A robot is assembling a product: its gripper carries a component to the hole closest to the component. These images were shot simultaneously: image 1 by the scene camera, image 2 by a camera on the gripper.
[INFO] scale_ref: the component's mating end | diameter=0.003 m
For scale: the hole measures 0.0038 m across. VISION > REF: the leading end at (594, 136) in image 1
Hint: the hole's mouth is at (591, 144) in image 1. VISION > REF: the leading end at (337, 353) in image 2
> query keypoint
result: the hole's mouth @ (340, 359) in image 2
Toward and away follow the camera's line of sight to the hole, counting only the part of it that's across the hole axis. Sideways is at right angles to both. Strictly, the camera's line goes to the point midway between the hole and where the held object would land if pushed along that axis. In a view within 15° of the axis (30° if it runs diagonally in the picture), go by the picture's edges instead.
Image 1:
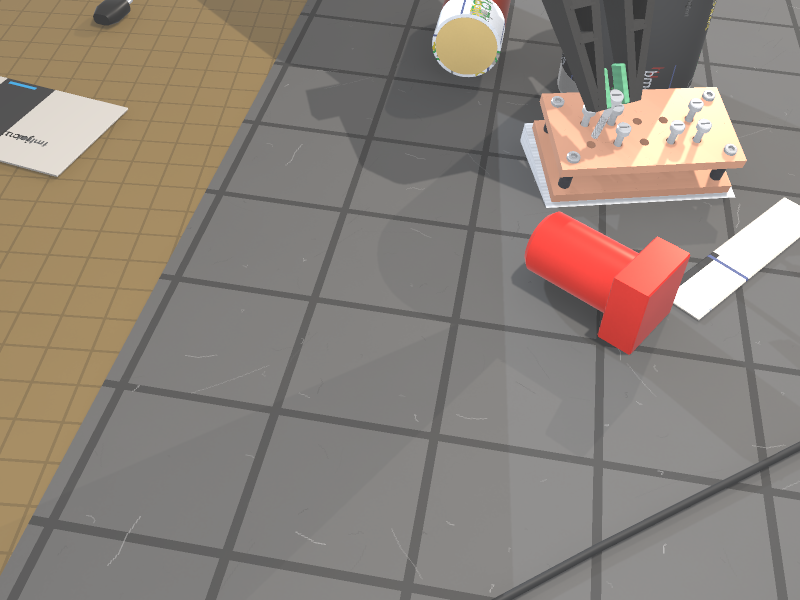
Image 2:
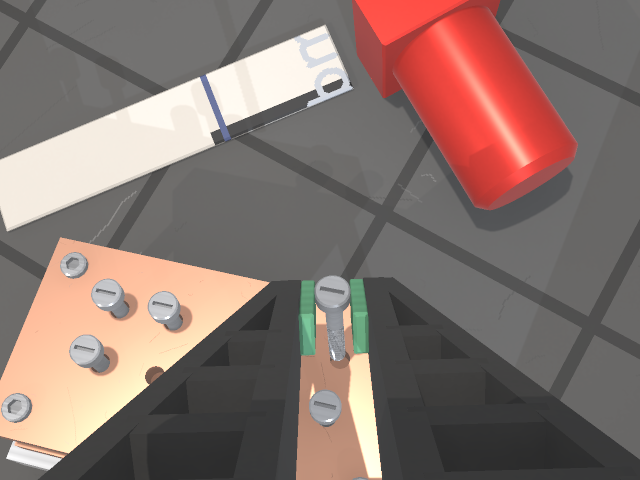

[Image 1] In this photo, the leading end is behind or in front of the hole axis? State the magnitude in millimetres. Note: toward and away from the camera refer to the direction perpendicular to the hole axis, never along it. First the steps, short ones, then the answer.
Image 1: leading end at (594, 136), hole at (591, 144)
Image 2: leading end at (337, 353), hole at (340, 359)
Let g be the gap along the axis, d the offset away from image 1's camera, and s the offset to the right in image 1
s ≈ 0.1 mm
In image 1 it looks 3.6 mm out along the axis: 0.69 g + 0.72 d = 3.6
In image 2 it looks 1.0 mm out along the axis: 0.27 g - 0.7 d + 0.66 s = 1.0
Solving: g = 4.7 mm, d = 0.5 mm
Answer: Behind, 0.5 mm
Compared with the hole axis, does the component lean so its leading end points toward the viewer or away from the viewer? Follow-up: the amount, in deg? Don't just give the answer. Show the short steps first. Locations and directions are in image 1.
If it were straight, the component would be seen about 44° from end-on
It's seen about 41° from end-on
Its rear end leans 44 - 41 = 3° toward the viewer, so its leading end points away from the viewer
Answer: Away, 3 degrees
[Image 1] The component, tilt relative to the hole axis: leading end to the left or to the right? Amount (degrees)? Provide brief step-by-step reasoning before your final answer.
Leading end at (594, 136)
20 mm back along its center line: (611, 104)
If it were straight, that would be at (608, 100)
The difference has a component of 4.7 px to the right
At about 2.67 px/mm, that's 4.7 / 2.67 = 1.8 mm
Its rear end leans asin(1.8 / 20) = 5° that way, so its leading end points to the left
Answer: Left, 5 degrees
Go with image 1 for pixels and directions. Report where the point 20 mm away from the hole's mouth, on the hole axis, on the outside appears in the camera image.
(604, 109)
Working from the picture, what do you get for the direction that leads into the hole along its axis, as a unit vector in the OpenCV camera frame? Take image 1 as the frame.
[-0.07, 0.52, 0.85]
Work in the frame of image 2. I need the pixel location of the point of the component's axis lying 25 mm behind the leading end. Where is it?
(332, 292)
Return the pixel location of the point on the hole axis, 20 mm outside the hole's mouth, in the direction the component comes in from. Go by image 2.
(339, 326)
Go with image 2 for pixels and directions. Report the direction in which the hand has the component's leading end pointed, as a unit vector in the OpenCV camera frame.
[0.05, 0.51, 0.86]
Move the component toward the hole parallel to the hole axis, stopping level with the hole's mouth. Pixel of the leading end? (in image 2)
(337, 360)
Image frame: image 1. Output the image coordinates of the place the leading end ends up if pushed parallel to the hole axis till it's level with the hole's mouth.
(591, 143)
